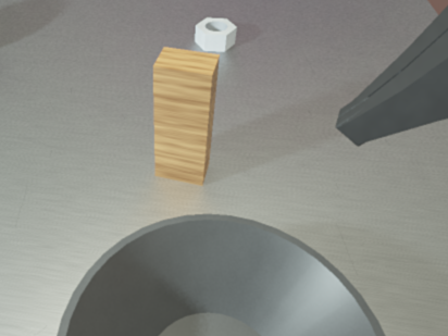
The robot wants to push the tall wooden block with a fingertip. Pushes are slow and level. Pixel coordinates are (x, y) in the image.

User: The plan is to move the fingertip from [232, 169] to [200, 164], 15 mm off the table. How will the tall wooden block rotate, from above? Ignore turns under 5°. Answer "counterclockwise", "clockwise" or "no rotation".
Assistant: clockwise
